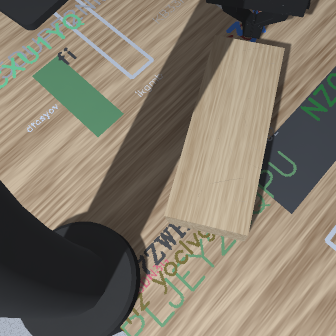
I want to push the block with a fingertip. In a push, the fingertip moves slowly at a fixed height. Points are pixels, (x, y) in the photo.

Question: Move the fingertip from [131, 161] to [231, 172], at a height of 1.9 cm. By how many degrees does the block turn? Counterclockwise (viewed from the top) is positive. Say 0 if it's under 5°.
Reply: 30
